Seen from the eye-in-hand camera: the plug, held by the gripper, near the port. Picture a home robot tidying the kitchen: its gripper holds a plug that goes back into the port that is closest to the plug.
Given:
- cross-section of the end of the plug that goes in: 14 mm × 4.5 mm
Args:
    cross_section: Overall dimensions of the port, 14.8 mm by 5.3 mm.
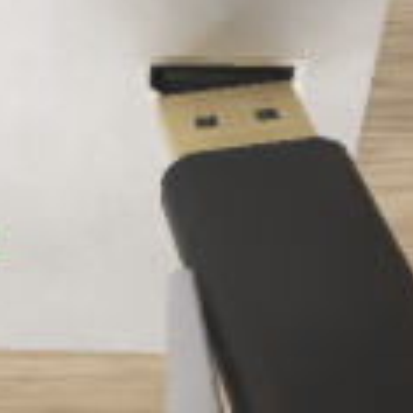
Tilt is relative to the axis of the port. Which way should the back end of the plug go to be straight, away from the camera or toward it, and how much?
Away from the camera, 4 degrees.
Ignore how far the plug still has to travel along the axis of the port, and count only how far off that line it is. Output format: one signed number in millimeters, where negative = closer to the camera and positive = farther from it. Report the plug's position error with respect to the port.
2
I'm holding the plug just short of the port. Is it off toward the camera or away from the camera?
It's off away from the camera.
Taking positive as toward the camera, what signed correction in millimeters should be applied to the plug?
+2 mm
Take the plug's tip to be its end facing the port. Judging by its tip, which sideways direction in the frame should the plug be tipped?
Right
